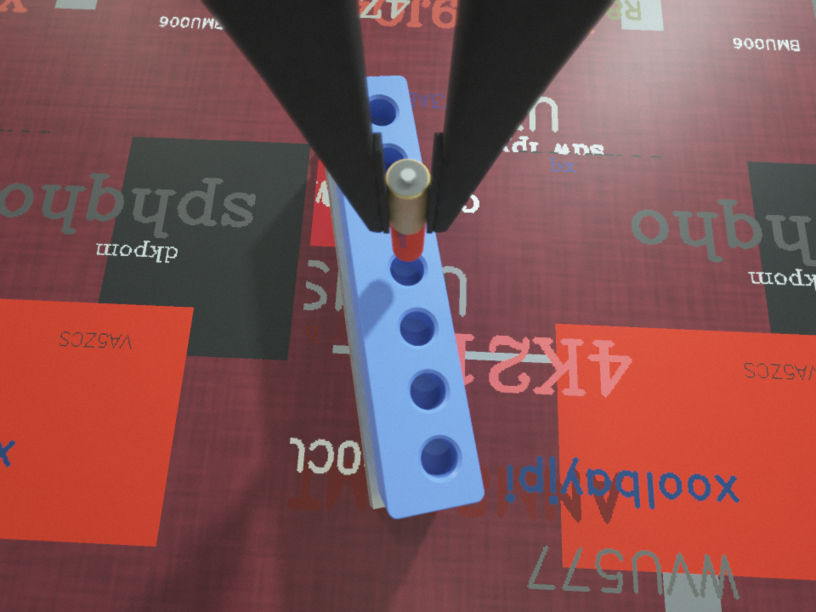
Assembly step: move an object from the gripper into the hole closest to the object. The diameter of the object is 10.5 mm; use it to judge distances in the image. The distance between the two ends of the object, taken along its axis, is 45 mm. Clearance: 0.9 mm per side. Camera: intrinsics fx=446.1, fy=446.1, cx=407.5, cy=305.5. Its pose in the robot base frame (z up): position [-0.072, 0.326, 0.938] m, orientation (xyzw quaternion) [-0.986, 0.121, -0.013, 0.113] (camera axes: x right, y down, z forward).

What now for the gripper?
Tilt the object's rear end 7° right and 3° farther from the camera, pivoting on its tip. Move the object 2.6 mm right and 2.6 mm closer to the camera. Then slide it straight in.

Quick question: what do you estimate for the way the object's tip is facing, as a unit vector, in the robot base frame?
[0.00, -0.01, -1.00]

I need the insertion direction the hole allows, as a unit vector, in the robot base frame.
[-0.14, 0.01, -0.99]

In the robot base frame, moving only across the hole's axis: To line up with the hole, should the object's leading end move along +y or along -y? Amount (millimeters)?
3.6 mm -y

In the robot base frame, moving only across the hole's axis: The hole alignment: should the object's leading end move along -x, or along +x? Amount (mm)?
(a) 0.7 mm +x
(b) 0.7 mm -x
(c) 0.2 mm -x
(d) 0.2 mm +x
a

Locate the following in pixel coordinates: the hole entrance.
(407,268)

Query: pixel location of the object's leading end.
(407,247)

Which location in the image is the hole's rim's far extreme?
(413,253)

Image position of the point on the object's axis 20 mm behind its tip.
(407,221)

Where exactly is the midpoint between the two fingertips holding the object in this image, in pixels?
(408,226)

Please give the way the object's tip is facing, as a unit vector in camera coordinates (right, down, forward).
[0.00, 0.24, 0.97]

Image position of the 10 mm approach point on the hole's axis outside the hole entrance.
(411,258)

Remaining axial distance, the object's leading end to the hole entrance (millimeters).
12.0 mm

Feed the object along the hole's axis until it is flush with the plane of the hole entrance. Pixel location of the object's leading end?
(403,259)
